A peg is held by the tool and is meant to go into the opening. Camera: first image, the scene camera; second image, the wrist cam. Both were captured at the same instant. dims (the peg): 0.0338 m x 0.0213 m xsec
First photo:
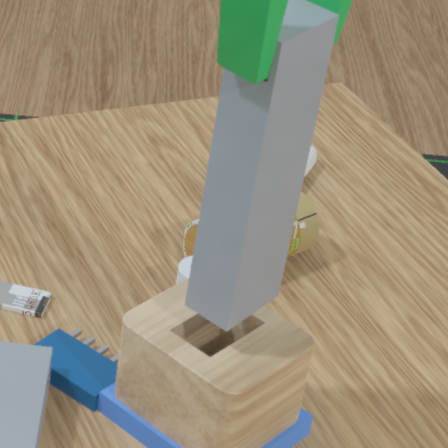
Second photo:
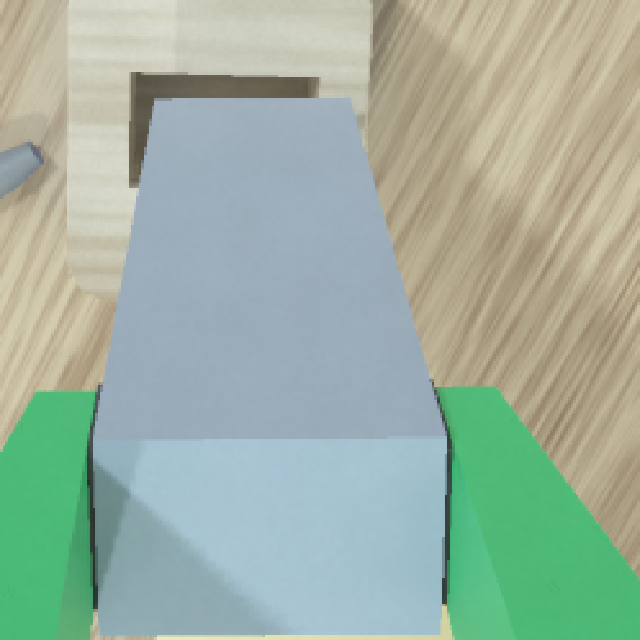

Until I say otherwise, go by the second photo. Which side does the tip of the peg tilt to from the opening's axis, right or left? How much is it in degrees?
Right, 1 deg
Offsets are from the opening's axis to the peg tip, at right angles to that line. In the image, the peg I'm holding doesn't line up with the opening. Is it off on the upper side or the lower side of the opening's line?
lower
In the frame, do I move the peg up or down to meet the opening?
up
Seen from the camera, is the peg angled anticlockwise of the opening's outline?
Yes
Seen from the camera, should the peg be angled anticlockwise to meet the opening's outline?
No
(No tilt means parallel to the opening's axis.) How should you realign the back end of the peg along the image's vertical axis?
Tilt it up
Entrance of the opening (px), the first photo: [217, 326]
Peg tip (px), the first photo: [231, 300]
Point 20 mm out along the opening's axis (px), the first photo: [224, 286]
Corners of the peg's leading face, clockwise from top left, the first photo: [184, 304], [236, 270], [278, 295], [226, 331]
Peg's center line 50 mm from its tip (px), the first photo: [251, 197]
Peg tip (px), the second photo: [252, 157]
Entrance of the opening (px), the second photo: [223, 133]
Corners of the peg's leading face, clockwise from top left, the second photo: [154, 98], [349, 97], [348, 214], [157, 215]
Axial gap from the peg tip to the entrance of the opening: 11 mm
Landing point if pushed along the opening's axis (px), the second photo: [250, 140]
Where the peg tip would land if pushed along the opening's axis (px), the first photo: [228, 322]
